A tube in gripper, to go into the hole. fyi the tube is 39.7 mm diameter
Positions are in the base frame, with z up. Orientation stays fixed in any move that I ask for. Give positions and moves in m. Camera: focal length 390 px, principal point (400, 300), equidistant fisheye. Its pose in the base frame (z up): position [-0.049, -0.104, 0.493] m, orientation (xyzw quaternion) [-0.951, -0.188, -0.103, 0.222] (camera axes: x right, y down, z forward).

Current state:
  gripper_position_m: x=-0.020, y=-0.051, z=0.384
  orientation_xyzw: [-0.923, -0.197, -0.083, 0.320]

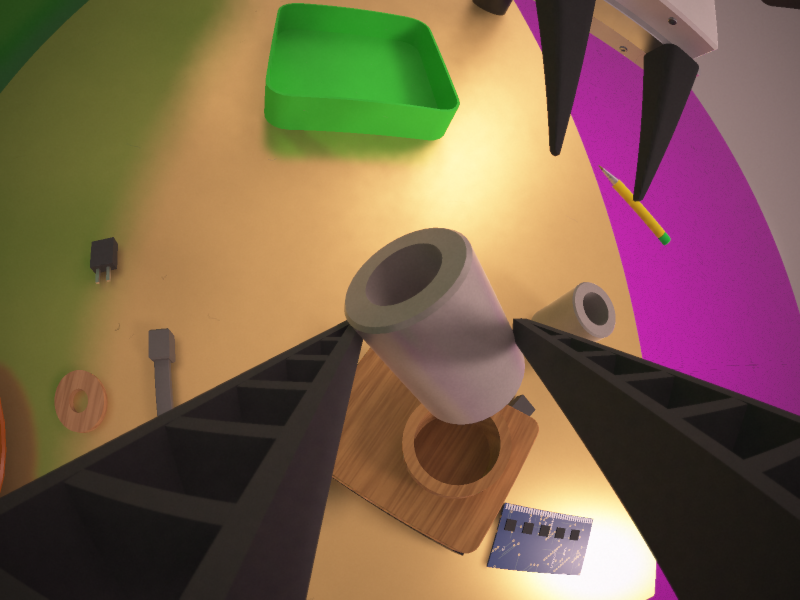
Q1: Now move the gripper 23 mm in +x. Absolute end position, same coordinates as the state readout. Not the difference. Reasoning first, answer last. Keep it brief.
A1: Now at x=-0.020, y=-0.051, z=0.384
Move by x=0.023, y=0.000, z=0.000
x: -0.020 + 0.023 = 0.003
y: -0.051 + 0.000 = -0.051
z: 0.384 + 0.000 = 0.384
Answer: x=0.003, y=-0.051, z=0.384
